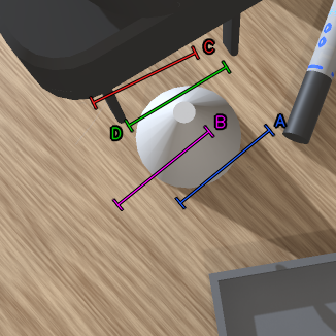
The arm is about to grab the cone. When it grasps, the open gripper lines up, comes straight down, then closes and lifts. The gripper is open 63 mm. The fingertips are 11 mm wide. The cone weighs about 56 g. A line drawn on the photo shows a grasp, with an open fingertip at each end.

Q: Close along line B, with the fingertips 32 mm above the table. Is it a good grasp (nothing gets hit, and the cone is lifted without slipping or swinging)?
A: No
